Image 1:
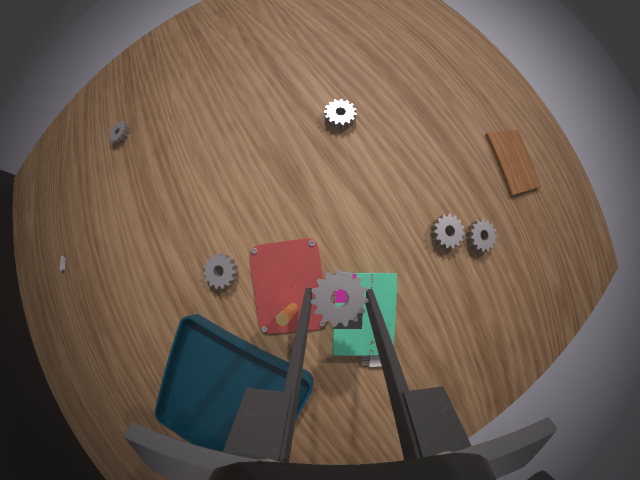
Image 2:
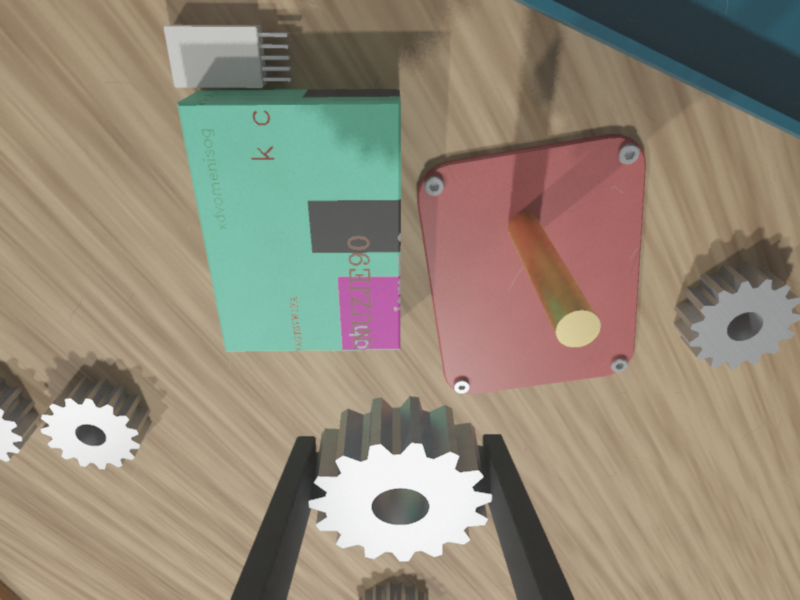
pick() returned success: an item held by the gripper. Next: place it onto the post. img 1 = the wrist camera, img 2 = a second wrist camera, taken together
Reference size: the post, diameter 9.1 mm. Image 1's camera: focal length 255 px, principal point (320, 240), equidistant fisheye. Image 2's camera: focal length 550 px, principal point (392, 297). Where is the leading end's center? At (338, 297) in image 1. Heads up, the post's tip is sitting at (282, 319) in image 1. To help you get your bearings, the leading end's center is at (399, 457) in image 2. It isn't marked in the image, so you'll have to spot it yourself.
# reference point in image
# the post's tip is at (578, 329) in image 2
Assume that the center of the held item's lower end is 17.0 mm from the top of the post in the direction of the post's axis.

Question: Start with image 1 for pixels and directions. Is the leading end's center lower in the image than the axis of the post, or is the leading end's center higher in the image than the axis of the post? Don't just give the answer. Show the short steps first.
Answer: Leading end at (338, 297), post at (282, 319)
Gap along the axis ≈ 17.0 mm
Pushed straight on, it lands at (337, 294)
Its miss has a component of 25.7 px toward the top of the picture
Scale that way ≈ 1.45 px/mm
Offset = 25.7 / 1.45 = 17.7 mm
Answer: higher
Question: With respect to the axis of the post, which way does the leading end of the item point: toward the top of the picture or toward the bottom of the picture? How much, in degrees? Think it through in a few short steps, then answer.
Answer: Leading end at (338, 297)
10 mm back along its center line: (339, 298)
If it were straight, that would be at (339, 299)
The difference has a component of 0.6 px toward the top of the picture
At about 1.74 px/mm, that's 0.6 / 1.74 = 0.3 mm
Its tail end leans asin(0.3 / 10) = 2° that way, so its leading end points toward the bottom of the picture
Answer: down, 2 degrees
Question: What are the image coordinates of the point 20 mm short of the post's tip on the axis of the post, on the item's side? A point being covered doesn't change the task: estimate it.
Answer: (276, 325)
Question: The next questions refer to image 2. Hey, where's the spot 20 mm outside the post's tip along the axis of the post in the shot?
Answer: (611, 391)
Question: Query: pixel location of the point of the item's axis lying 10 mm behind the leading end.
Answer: (400, 500)
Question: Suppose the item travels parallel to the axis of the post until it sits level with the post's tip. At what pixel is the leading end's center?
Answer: (398, 400)
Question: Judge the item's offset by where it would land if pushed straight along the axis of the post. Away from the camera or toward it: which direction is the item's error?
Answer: Away from the camera.
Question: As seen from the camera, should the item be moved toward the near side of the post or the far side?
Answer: near
